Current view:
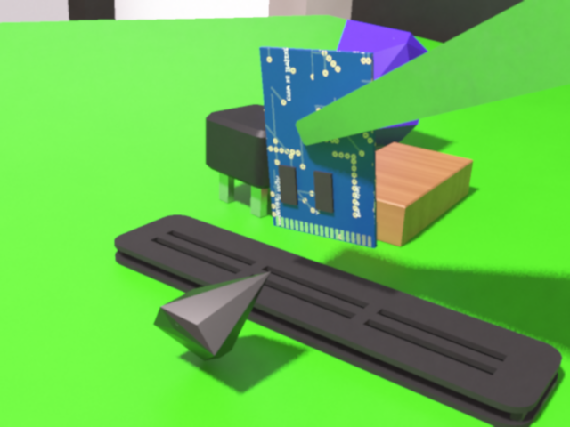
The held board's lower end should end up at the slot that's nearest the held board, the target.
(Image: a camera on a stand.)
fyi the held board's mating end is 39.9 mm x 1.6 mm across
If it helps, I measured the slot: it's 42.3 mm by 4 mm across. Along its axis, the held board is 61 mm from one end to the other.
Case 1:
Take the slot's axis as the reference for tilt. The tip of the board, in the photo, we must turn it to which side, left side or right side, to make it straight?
left
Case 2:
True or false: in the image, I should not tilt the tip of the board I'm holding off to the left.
False
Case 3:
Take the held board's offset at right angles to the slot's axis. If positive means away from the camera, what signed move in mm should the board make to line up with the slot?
+1.1 mm
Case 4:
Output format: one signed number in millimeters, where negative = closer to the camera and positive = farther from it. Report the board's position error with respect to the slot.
-1.1
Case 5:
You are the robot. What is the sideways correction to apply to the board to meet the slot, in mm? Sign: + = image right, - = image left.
-2.1 mm
